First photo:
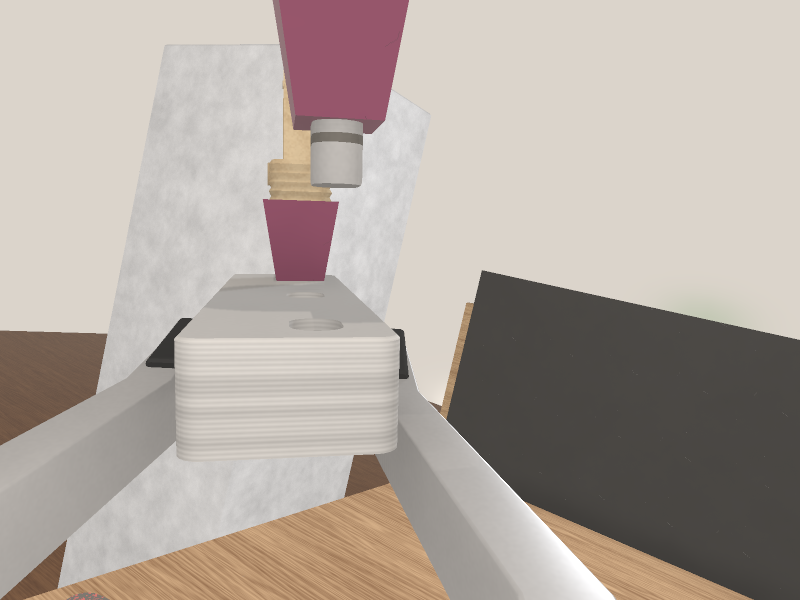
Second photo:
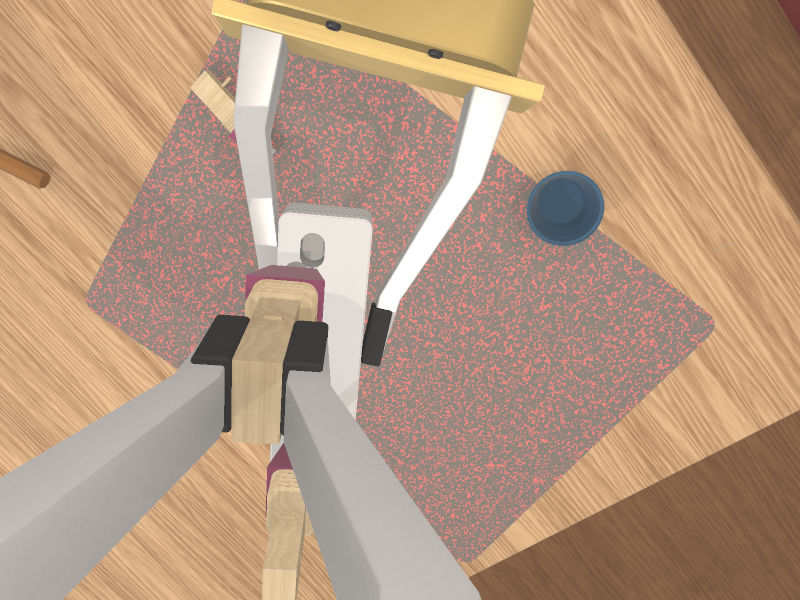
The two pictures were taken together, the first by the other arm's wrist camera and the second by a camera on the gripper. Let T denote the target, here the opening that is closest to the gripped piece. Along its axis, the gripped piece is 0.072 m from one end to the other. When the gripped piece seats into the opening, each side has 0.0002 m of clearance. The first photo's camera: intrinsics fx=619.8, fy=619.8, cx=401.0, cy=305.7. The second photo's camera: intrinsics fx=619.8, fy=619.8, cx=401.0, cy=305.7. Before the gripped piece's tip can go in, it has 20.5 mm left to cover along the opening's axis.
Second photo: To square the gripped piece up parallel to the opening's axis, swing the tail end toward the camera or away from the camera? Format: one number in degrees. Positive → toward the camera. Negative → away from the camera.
0
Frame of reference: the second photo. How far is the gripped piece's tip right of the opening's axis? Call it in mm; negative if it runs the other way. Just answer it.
-2.1
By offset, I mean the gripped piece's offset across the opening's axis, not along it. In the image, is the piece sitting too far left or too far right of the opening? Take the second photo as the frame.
Left
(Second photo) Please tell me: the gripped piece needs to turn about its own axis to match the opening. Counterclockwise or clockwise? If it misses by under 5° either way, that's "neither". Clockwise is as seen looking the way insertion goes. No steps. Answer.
neither
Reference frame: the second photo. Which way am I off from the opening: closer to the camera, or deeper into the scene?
Deeper into the scene.
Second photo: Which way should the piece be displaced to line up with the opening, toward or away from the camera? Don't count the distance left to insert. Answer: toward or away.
toward
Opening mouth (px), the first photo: (315, 324)
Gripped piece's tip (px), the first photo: (335, 185)
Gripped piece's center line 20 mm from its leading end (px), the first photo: (337, 46)
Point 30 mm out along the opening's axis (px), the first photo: (317, 115)
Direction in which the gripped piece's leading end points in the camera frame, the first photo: [-0.03, 0.99, 0.13]
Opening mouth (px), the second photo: (312, 250)
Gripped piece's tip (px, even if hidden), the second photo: (296, 279)
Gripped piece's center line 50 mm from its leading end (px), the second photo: (272, 352)
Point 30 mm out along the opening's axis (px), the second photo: (304, 280)
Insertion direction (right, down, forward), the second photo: [-0.06, -0.36, 0.93]
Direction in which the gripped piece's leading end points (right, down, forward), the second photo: [-0.06, -0.36, 0.93]
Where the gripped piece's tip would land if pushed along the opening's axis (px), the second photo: (302, 259)
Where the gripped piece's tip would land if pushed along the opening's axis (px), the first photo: (334, 320)
